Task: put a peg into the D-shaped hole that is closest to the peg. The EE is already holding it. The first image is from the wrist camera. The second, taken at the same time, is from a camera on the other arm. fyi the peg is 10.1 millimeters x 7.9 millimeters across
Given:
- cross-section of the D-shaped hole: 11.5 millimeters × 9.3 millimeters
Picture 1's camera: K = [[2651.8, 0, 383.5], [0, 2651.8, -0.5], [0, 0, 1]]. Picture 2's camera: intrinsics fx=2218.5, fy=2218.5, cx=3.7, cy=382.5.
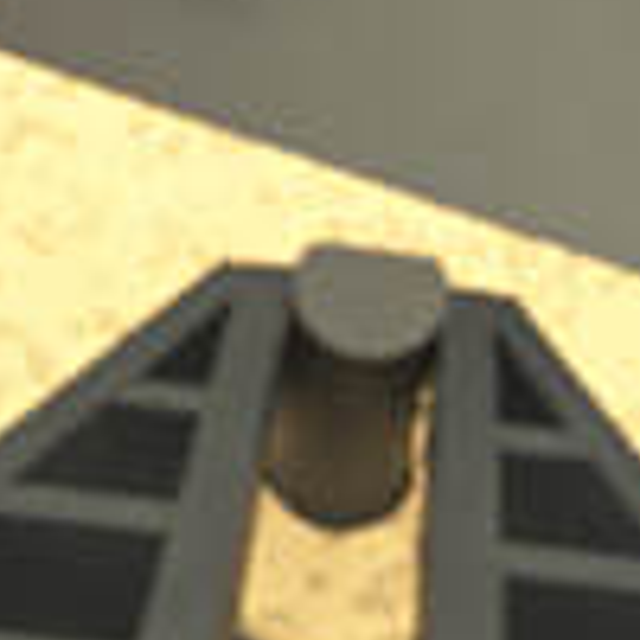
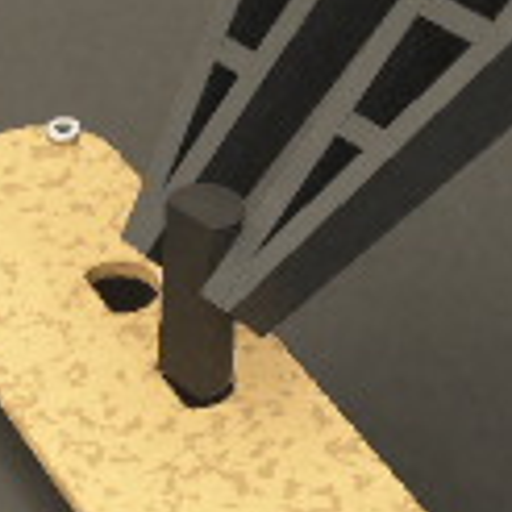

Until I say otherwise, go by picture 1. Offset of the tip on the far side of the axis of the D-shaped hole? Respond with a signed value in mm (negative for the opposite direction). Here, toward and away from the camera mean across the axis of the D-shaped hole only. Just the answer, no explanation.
0.0
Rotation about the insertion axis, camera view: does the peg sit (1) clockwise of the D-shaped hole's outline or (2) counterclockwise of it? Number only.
2
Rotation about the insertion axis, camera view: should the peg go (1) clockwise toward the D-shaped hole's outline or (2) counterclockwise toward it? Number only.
1
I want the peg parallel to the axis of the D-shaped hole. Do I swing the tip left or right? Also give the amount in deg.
Right, 1°
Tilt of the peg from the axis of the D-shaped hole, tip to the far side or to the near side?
Far side
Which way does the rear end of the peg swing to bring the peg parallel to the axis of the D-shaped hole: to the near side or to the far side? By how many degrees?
Far side, 4°
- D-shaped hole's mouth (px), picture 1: [341, 461]
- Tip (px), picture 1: [340, 456]
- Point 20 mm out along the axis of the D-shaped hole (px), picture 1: [357, 321]
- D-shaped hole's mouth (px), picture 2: [193, 379]
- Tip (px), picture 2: [193, 374]
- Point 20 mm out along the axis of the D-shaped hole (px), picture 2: [195, 264]
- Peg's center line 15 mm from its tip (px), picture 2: [199, 284]
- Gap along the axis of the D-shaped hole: 0.8 mm
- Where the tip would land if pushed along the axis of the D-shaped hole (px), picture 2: [193, 379]
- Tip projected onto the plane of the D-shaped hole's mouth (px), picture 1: [340, 461]
